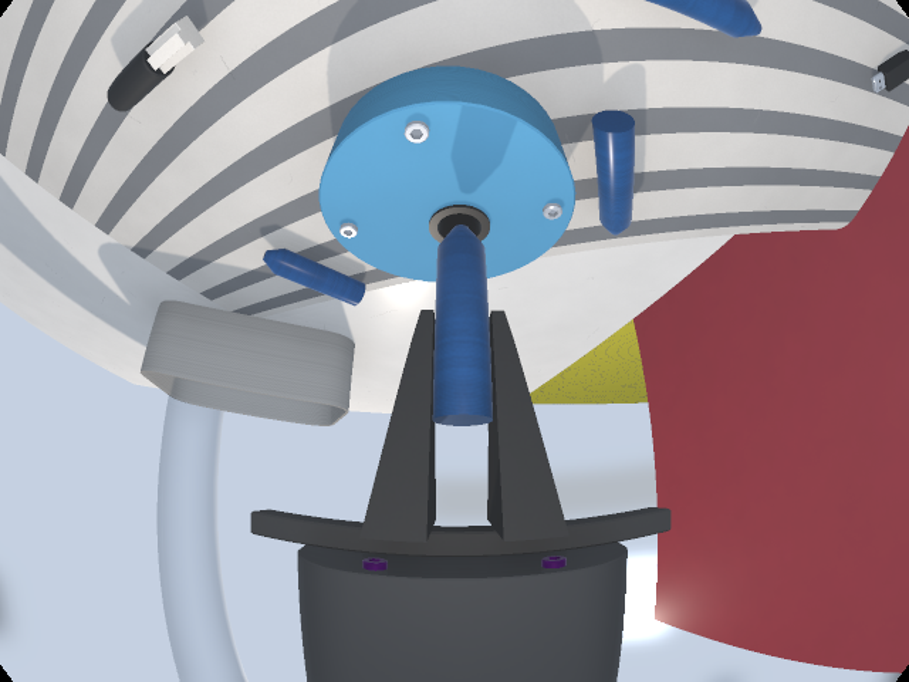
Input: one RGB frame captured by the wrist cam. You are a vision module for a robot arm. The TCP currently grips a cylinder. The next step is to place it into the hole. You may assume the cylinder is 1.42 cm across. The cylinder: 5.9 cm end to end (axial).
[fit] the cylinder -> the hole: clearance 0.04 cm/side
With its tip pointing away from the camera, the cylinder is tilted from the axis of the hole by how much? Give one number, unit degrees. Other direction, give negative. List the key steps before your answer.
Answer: Tip at [461, 230]
50 mm back along its center line: [462, 386]
If it were straight, that would be at [462, 387]
The difference has a component of 1.6 px closer to the camera
At about 1.05 px/mm, that's 1.6 / 1.05 = 1.5 mm
Its rear end leans asin(1.5 / 50) = 2° that way, so its tip points farther from the camera
Answer: 2
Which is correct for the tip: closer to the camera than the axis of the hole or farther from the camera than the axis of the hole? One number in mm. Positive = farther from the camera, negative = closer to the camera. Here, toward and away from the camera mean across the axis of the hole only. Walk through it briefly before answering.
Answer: Tip at [461, 230], hole at [459, 228]
Gap along the axis ≈ 6.6 mm
Pushed straight in, it lands at [460, 215]
Its miss has a component of 13.4 px closer to the camera
Scale that way ≈ 2.0 px/mm
Offset = 13.4 / 2.0 = 6.7 mm
Answer: -6.7
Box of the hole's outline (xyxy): [437, 213, 481, 242]
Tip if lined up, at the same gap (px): [459, 243]
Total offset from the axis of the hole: 6.7 mm
